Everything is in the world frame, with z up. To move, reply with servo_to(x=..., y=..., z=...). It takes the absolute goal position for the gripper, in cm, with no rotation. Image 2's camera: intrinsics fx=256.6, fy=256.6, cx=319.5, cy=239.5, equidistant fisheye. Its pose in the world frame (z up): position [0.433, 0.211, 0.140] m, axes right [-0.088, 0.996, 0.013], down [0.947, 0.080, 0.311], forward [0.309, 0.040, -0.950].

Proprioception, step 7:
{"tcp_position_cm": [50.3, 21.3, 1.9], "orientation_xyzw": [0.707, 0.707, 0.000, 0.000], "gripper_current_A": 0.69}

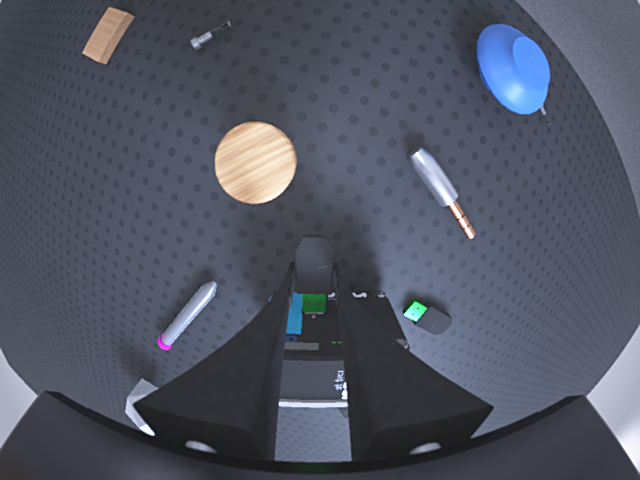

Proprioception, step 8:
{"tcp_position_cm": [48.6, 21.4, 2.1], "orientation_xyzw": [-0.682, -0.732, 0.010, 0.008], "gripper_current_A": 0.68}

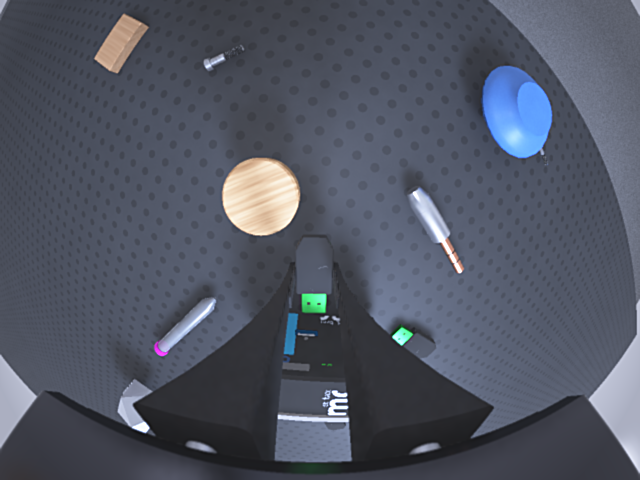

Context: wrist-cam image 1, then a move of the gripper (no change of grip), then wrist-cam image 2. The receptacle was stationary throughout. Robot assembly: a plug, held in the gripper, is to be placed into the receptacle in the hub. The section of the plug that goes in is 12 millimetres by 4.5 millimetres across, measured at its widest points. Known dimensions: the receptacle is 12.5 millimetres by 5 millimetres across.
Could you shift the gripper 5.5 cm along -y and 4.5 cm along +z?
servo_to(x=48.6, y=15.9, z=6.6)
